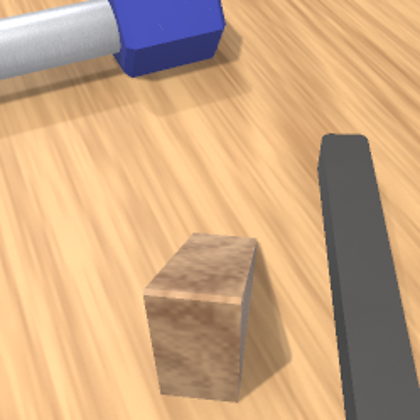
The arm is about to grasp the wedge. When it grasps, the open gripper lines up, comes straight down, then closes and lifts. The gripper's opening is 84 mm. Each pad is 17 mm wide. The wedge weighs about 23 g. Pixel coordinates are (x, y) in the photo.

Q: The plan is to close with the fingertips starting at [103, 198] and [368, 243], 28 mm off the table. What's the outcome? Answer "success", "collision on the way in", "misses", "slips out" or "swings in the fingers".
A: misses
